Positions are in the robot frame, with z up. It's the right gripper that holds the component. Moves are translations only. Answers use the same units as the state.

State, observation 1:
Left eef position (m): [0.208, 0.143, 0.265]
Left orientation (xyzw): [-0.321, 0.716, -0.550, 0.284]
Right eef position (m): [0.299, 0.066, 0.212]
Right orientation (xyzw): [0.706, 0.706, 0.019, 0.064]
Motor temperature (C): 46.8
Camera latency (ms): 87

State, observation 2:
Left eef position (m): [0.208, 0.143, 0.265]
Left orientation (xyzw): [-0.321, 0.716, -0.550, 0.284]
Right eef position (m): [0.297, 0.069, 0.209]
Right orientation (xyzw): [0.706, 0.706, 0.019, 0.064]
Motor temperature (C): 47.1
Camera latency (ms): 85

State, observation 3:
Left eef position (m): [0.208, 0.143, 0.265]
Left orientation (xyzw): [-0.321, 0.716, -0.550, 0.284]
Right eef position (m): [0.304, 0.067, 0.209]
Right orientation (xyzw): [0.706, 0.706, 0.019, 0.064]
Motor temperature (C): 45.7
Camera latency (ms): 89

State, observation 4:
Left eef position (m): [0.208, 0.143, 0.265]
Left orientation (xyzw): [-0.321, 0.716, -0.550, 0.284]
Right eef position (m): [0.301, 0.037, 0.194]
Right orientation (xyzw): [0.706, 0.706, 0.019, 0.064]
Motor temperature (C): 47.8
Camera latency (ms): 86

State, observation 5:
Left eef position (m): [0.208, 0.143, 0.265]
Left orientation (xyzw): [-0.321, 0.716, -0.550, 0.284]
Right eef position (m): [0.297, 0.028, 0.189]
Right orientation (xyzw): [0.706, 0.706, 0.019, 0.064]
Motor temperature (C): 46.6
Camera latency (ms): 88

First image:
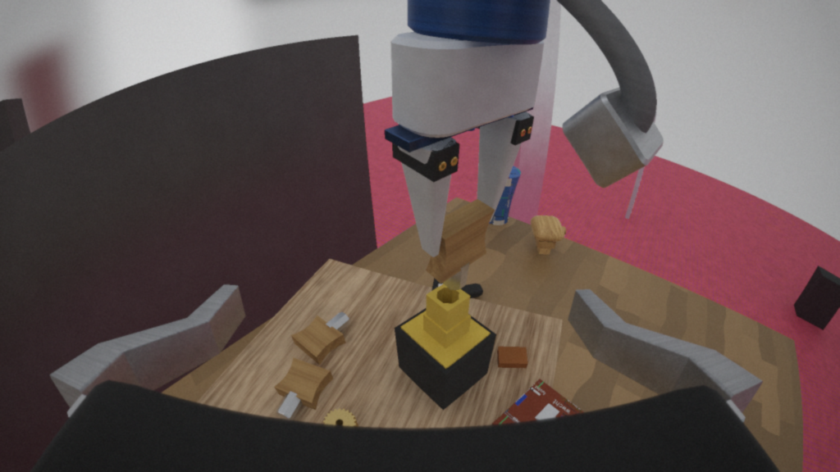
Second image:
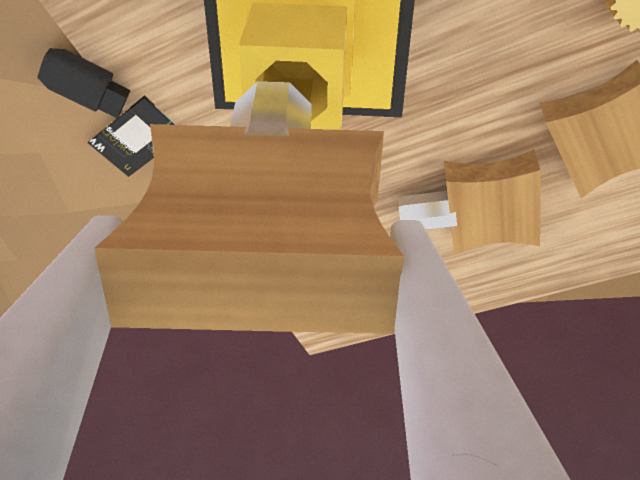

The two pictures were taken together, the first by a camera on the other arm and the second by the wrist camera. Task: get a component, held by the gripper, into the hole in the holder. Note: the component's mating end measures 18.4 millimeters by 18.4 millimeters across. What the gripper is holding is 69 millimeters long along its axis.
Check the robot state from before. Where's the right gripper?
[0.297, 0.028, 0.189]
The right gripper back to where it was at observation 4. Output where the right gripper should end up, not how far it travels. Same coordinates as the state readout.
[0.301, 0.037, 0.194]
